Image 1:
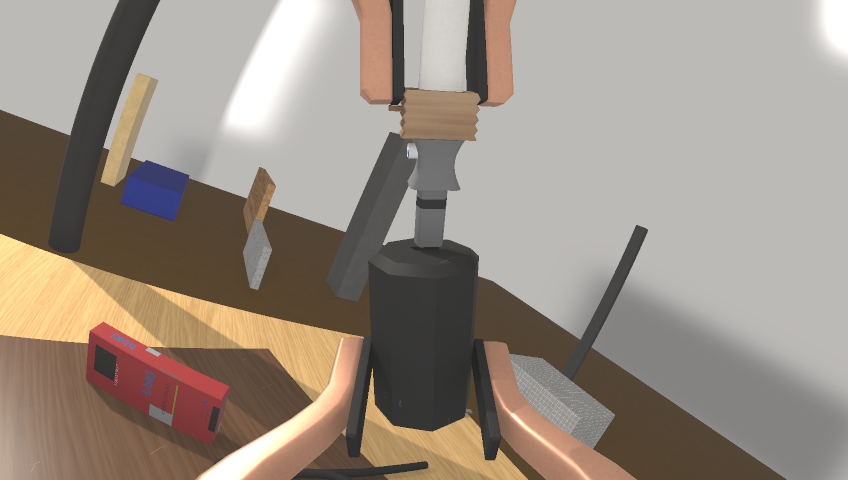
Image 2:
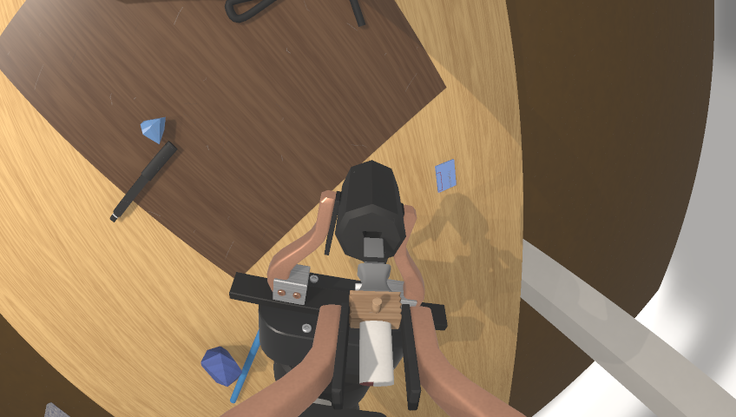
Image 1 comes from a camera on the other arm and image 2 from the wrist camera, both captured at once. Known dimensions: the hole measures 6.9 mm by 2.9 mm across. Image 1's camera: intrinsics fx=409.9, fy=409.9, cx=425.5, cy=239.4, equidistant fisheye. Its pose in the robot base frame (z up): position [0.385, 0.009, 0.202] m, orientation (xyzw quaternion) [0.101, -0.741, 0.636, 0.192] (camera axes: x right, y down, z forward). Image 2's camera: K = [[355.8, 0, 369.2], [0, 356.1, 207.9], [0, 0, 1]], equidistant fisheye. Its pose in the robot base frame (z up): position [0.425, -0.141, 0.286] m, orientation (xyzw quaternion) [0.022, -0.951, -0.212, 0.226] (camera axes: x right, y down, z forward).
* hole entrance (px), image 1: (425, 248)
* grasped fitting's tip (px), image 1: (429, 244)
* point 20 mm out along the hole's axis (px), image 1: (427, 160)
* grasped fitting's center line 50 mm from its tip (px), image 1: (446, 12)
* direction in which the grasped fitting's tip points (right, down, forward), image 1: [-0.07, 0.90, 0.43]
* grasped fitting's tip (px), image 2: (373, 240)
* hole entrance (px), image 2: (372, 234)
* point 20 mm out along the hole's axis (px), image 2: (372, 271)
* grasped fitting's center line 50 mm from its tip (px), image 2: (376, 373)
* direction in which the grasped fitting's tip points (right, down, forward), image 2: [-0.01, -0.64, 0.77]
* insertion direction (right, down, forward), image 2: [0.00, -0.49, 0.87]
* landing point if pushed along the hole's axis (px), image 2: (373, 238)
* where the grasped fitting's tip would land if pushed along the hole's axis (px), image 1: (429, 249)
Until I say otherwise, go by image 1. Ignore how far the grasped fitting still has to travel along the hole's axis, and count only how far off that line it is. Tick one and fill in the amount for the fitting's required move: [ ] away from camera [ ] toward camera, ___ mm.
Away from camera, 1.4 mm
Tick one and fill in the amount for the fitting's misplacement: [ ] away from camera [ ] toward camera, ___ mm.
Toward camera, 1.4 mm
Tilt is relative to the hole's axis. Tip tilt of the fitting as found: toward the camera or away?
As found, the tip is tilted 9.5° away from the camera.
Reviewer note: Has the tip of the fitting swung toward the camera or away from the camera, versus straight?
The tip has swung 9.5° away from the camera.
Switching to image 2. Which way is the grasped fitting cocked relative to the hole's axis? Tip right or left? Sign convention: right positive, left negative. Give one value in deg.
-0.5
